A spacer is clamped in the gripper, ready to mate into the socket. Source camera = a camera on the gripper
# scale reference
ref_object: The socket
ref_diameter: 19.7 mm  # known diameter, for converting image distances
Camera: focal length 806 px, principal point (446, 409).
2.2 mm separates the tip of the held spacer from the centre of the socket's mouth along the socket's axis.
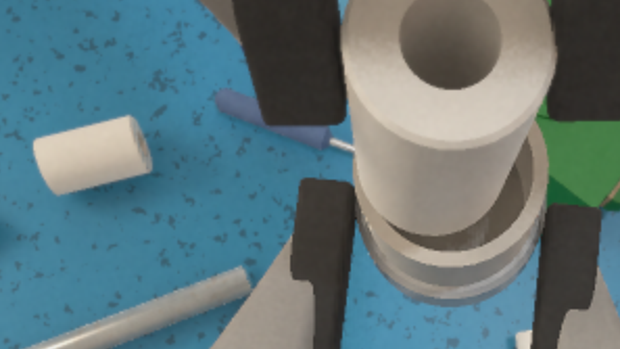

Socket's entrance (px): (450, 169)
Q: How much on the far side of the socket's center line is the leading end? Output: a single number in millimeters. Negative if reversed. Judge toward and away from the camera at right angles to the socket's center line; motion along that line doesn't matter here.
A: 0.3
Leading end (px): (431, 161)
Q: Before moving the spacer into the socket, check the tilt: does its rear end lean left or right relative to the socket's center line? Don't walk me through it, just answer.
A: Right
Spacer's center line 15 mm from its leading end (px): (439, 110)
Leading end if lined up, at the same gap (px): (450, 163)
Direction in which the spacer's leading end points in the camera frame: [-0.07, 0.02, 1.00]
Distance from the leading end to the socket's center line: 2.2 mm
